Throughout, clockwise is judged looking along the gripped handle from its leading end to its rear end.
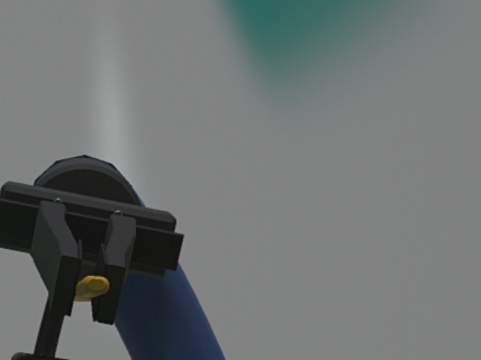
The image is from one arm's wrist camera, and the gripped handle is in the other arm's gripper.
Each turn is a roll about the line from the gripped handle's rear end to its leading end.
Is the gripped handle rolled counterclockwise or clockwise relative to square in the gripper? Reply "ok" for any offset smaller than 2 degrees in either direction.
counterclockwise
